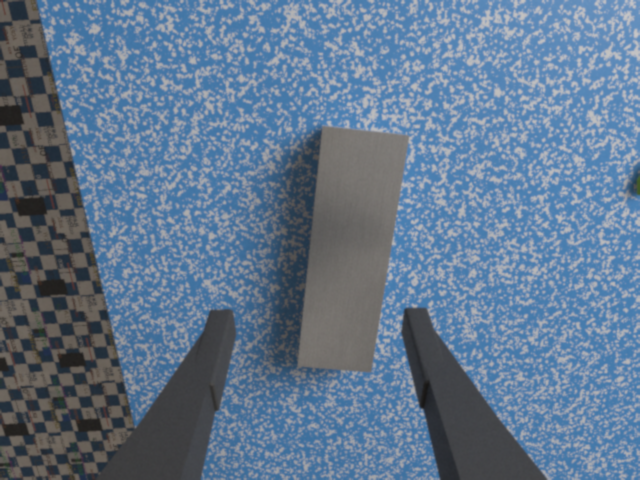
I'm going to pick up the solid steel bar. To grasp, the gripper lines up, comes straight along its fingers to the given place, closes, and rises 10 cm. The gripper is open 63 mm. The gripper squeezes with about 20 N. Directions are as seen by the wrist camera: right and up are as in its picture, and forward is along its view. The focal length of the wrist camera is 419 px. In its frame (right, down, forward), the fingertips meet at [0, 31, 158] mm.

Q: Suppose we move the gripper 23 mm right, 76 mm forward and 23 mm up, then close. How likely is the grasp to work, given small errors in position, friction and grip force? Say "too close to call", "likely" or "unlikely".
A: likely

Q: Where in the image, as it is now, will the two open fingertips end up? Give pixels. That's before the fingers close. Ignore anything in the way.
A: [303, 254] and [416, 253]

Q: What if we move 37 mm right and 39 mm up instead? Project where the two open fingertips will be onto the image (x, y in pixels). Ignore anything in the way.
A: [332, 218] and [499, 217]

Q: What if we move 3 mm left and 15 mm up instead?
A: [226, 283] and [393, 281]
